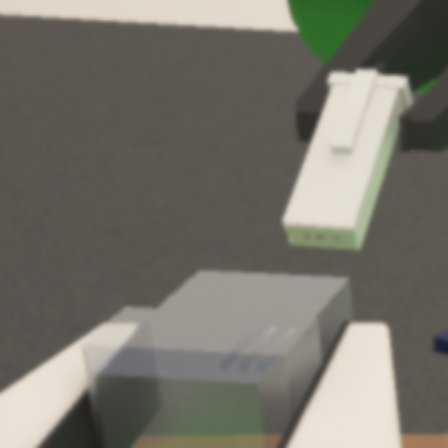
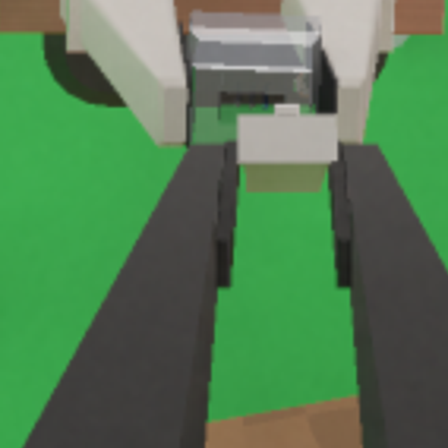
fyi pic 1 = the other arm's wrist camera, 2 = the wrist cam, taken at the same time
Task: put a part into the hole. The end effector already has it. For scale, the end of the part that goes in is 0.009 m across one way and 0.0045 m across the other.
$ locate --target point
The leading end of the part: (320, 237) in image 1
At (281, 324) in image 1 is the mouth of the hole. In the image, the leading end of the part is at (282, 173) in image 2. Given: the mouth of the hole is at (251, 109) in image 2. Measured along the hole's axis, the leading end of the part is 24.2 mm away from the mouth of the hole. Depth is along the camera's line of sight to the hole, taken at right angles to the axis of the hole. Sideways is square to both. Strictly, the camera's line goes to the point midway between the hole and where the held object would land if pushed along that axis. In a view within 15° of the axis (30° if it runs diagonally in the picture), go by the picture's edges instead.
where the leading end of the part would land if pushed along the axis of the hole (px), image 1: (241, 318)
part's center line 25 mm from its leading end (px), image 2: (287, 140)
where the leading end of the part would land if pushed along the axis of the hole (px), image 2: (283, 107)
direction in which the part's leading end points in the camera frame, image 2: [-0.02, 0.34, 0.94]
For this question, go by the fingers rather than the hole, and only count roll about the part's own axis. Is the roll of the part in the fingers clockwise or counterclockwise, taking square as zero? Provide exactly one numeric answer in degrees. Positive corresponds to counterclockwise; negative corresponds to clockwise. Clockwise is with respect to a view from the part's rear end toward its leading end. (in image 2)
0
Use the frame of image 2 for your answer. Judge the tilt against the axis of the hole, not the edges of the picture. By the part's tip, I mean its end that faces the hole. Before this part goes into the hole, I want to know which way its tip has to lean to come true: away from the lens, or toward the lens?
Toward the lens
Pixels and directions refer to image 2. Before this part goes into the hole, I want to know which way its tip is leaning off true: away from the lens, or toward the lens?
Away from the lens
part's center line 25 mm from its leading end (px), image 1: (369, 95)
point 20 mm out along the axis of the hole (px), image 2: (247, 163)
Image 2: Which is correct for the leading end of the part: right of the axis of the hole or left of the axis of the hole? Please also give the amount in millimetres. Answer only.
right, 4 mm
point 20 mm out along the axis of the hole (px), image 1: (343, 255)
